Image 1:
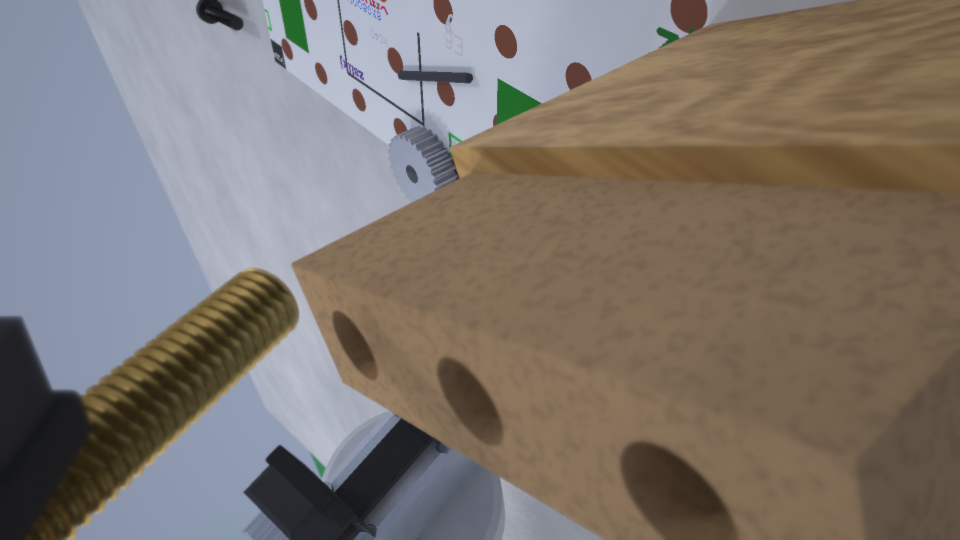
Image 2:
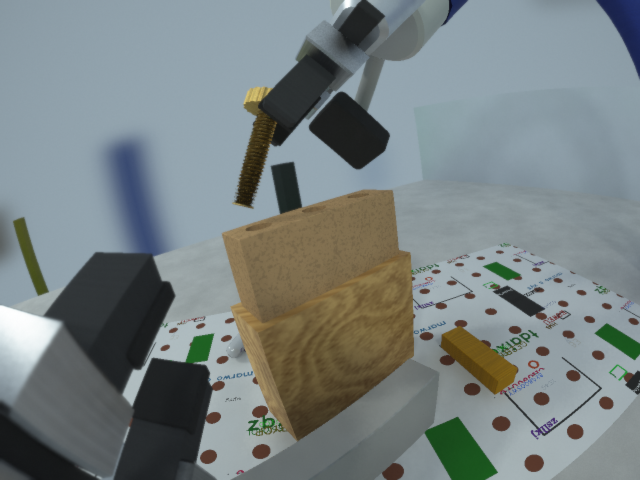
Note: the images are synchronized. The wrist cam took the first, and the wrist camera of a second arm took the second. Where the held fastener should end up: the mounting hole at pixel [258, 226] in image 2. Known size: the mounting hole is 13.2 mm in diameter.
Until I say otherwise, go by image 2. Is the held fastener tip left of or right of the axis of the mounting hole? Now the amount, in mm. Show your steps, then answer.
Leading end at (242, 206), mounting hole at (258, 226)
Gap along the axis ≈ 9.5 mm
Pushed straight in, it lands at (246, 224)
Its miss has a component of 10.9 px left
Scale that way ≈ 2.0 px/mm
Offset = 10.9 / 2.0 = 5.4 mm
Answer: left, 5.4 mm
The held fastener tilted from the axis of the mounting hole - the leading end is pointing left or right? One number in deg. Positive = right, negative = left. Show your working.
Leading end at (242, 206)
30 mm back along its center line: (257, 150)
If it were straight, that would be at (230, 148)
The difference has a component of 26.3 px right
At about 1.97 px/mm, that's 26.3 / 1.97 = 13.4 mm
Its tail end leans asin(13.4 / 30) = 27° that way, so its leading end points left
Answer: -27
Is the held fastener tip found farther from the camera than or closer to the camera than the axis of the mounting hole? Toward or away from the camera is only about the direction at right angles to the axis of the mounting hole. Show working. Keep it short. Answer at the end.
Image 2: leading end at (242, 206), mounting hole at (258, 226)
Image 1: leading end at (268, 299), mounting hole at (354, 345)
Let g be the gap along the axis, d the offset away from image 2's camera, and s the offset to the right in image 2
s ≈ -5.5 mm
In image 2 it looks 11.9 mm out along the axis: 0.98 g + 0.21 d = 11.9
In image 1 it looks -12.7 mm across the axis (down is positive): -0.69 d + 0.72 s = -12.7
Solving: g = 9.4 mm, d = 12.7 mm
Answer: farther
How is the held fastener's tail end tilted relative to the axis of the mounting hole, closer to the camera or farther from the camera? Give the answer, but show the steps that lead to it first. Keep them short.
If it were straight, the held fastener would be seen about 82° from end-on
It's seen about 90° from end-on
Its tail end leans 90 - 82 = 8° farther from the camera, so its leading end points closer to the camera
Answer: farther
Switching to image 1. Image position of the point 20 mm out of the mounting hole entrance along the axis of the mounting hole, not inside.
(243, 411)
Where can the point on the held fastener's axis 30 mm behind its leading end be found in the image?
(113, 432)
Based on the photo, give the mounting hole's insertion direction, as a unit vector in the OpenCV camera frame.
[0.76, -0.45, 0.47]
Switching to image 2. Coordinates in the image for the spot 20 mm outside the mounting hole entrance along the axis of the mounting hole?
(249, 185)
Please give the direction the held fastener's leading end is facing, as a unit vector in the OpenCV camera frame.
[-0.24, 0.97, 0.04]
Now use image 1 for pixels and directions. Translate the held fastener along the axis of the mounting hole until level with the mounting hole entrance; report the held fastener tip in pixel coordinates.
(322, 271)
